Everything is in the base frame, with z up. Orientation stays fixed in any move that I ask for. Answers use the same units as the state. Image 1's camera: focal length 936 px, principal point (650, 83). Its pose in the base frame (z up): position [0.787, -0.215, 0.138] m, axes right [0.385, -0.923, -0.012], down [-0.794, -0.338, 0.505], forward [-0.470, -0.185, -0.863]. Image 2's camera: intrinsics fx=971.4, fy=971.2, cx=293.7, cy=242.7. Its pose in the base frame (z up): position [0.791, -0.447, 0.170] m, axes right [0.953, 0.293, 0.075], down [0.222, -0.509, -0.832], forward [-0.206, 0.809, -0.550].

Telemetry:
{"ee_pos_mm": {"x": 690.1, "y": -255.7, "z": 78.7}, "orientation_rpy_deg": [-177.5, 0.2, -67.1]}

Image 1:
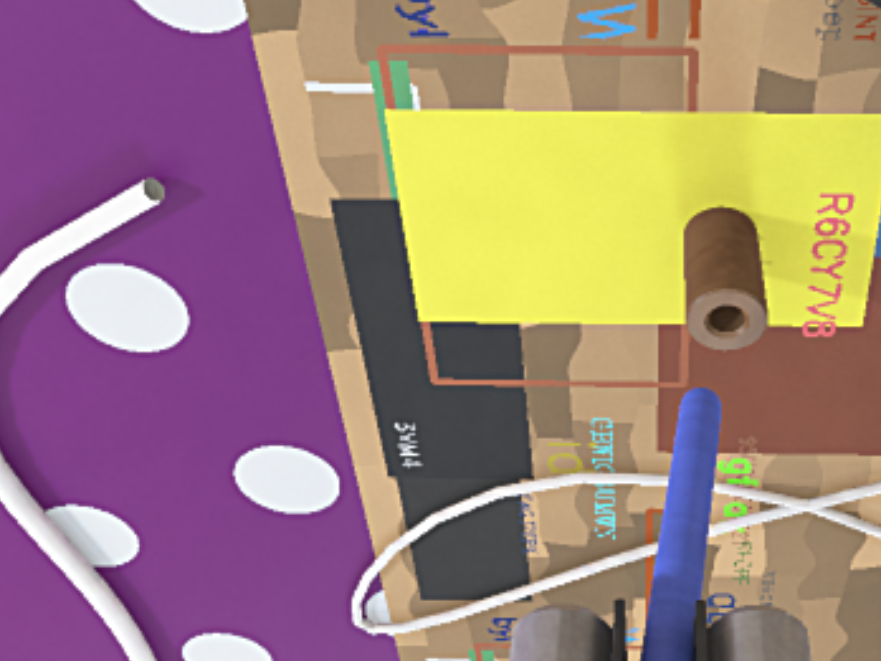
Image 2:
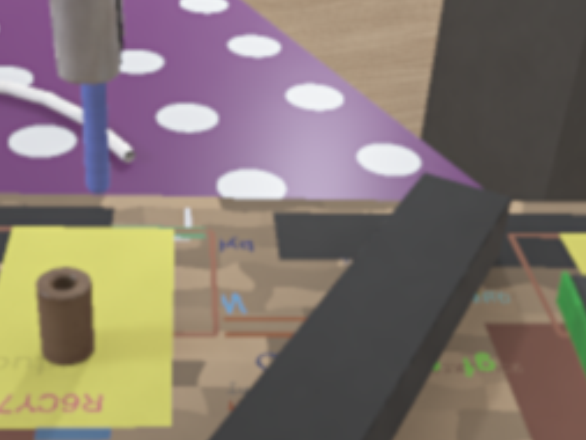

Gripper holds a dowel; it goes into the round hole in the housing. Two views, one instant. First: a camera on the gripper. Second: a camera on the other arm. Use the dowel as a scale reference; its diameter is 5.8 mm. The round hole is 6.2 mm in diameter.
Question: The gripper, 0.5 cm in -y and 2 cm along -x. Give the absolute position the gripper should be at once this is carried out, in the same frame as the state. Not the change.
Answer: {"x": 670.1, "y": -260.7, "z": 78.7}
